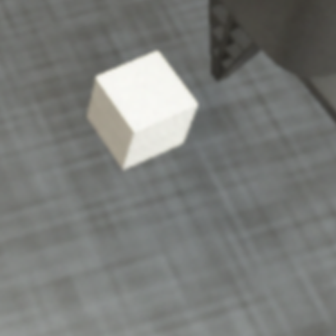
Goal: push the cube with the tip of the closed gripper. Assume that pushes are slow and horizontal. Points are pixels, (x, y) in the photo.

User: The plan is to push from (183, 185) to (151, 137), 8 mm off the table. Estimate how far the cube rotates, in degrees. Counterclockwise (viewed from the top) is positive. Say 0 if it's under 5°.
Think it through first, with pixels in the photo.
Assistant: In the photo, it goes mostly up.
The center of mass is at (140, 110). Projected to the push's height, it's at (137, 120).
The push's line passes through the center of mass.
Pushing up, through the center of mass, slides it with almost no turn.
Answer: 0
